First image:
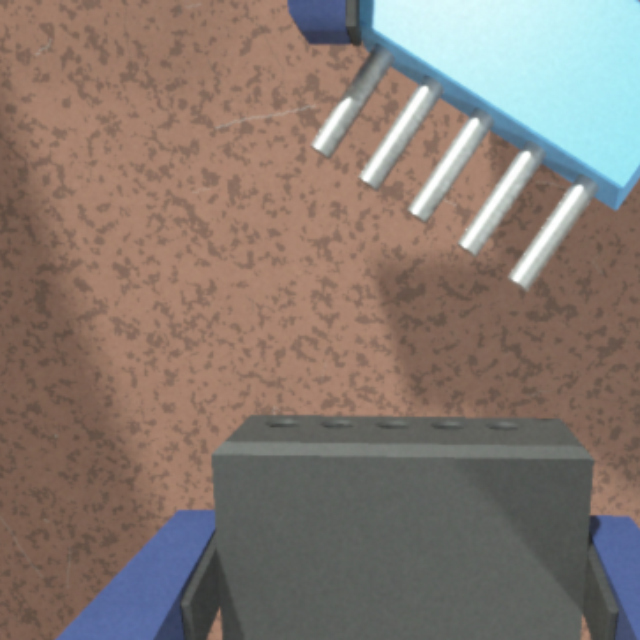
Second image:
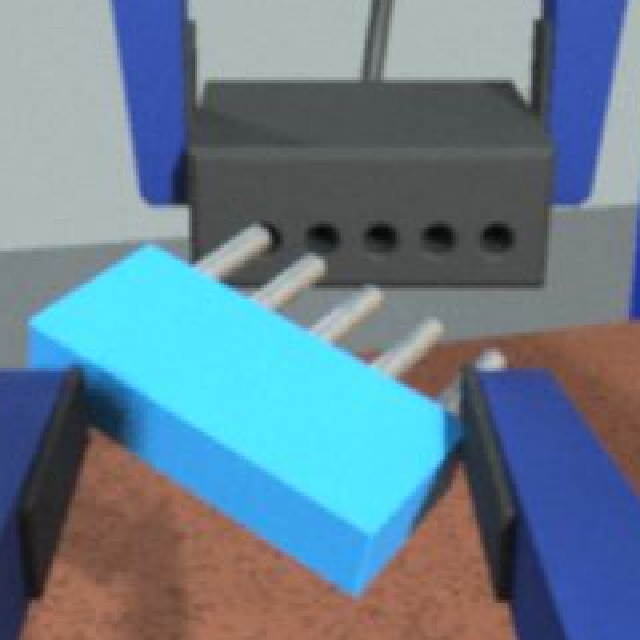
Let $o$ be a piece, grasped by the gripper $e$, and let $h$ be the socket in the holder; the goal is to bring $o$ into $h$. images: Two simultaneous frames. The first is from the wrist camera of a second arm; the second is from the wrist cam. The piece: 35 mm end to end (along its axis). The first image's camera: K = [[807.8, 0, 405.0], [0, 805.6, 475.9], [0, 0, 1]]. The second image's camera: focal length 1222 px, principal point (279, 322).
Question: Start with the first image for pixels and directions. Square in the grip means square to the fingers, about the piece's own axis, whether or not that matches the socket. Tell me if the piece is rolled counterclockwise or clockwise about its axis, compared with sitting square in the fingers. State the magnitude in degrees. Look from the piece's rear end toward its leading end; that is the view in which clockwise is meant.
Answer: clockwise, 11°
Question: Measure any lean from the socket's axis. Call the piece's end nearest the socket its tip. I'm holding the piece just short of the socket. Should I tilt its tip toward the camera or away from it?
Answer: Away from the camera.
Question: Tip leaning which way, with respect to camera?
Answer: Toward the camera.
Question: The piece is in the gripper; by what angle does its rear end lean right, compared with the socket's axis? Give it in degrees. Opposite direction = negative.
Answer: 34
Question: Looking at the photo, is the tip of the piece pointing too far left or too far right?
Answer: It's pointing too far left.
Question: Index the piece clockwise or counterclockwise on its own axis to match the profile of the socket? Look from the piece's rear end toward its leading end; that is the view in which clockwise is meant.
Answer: counterclockwise
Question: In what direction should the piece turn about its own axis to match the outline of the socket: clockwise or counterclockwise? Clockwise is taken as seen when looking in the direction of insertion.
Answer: counterclockwise
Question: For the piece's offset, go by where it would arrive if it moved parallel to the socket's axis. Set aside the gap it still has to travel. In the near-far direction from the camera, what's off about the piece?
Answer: It's too near the camera.
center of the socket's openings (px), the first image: (394, 424)
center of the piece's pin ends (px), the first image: (416, 217)
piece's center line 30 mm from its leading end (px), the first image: (552, 15)
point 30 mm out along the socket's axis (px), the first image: (395, 207)
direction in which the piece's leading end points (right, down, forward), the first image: [-0.57, 0.81, 0.12]
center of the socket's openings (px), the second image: (380, 241)
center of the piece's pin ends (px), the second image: (371, 297)
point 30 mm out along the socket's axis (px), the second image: (396, 333)
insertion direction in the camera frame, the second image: [0.01, -0.41, 0.91]
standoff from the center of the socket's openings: 29 mm
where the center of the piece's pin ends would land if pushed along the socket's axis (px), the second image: (359, 214)
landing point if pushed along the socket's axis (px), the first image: (414, 431)
